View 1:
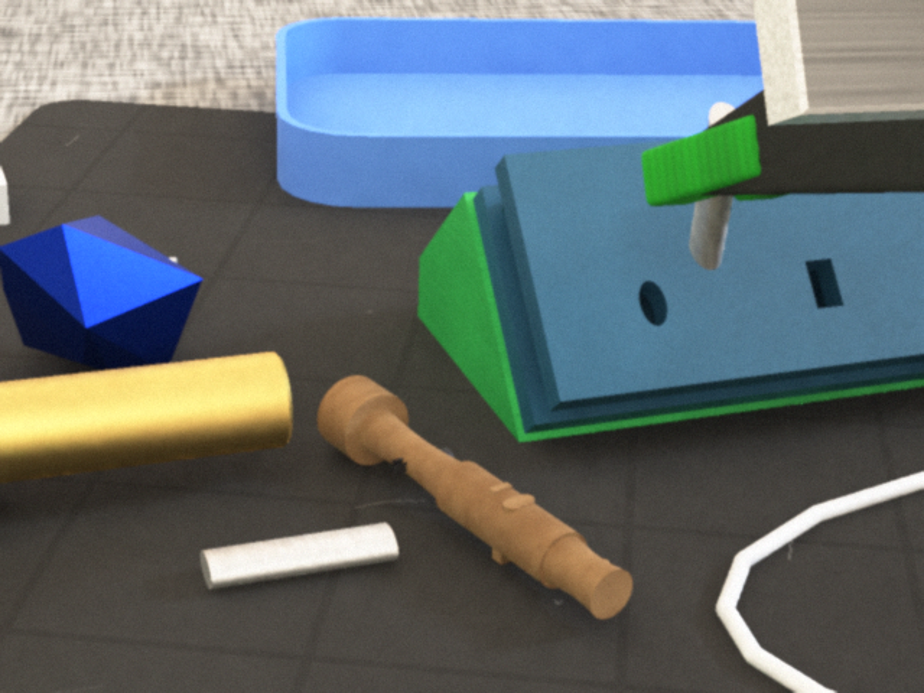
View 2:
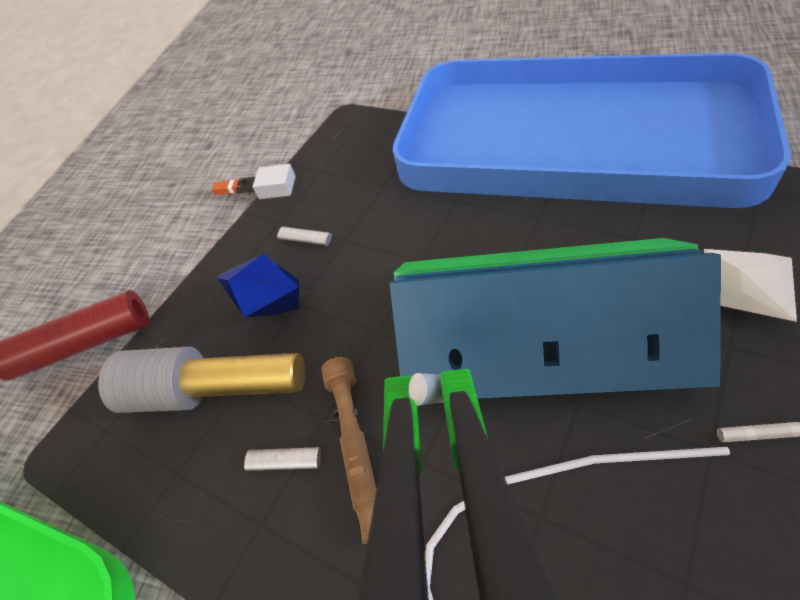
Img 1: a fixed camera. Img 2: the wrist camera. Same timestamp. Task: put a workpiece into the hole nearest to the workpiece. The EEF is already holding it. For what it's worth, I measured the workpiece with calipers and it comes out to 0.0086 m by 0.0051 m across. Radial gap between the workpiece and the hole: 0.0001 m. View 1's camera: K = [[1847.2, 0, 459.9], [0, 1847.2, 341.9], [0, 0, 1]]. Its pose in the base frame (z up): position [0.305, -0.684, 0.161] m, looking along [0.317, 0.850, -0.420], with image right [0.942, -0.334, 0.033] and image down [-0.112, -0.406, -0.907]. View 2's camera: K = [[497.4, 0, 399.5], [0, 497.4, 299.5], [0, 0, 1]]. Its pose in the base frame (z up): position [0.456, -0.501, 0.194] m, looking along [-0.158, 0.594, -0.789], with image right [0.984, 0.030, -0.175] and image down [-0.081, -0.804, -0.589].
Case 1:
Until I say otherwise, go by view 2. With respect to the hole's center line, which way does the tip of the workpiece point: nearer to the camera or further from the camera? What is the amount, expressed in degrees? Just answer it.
further, 19 degrees
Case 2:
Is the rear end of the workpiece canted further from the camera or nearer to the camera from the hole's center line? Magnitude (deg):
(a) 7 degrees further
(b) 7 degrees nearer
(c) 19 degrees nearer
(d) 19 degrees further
c
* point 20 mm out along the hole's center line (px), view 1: (695, 264)
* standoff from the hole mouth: 28.3 mm
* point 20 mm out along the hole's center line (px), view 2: (453, 377)
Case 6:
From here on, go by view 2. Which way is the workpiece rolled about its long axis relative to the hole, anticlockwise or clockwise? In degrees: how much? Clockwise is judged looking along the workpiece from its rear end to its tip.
clockwise, 2 degrees
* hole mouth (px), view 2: (455, 359)
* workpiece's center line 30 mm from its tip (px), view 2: (418, 389)
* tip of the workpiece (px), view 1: (705, 250)
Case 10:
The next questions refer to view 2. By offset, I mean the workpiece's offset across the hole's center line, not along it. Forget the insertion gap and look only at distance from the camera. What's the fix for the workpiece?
Move it toward the camera.
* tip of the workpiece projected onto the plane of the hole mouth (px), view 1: (644, 306)
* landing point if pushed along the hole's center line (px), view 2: (450, 361)
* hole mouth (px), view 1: (653, 303)
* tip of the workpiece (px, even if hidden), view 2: (447, 388)
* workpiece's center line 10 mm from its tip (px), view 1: (712, 211)
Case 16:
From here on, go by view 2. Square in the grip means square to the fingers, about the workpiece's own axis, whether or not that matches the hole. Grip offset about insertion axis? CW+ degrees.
+8°
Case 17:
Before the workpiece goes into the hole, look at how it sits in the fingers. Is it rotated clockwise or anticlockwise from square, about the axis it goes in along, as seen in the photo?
It's rotated clockwise from square.
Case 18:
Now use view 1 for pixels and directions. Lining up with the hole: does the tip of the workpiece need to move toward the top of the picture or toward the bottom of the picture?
up
